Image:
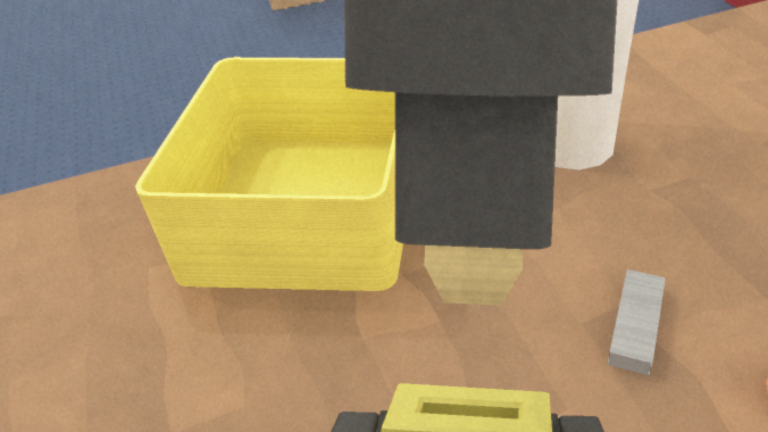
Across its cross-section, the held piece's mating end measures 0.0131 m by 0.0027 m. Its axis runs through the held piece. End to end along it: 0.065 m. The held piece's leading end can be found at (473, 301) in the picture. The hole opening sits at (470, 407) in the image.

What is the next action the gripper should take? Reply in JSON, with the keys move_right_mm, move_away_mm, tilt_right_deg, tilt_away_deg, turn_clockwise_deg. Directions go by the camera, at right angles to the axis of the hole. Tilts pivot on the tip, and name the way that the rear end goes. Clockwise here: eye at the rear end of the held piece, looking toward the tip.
{"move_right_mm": 0.0, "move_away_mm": 0.0, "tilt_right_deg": 0, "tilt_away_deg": 0, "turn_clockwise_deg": 0}
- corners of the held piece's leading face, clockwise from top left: (445, 298), (501, 301), (501, 305), (444, 302)
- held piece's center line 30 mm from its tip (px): (478, 79)
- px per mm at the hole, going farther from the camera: 3.6
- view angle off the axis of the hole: 61°
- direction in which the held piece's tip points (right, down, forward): [-0.02, 0.98, 0.19]
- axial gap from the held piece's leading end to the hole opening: 15.6 mm
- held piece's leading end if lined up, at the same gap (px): (472, 301)
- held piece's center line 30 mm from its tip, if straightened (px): (479, 79)
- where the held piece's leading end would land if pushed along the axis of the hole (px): (470, 407)
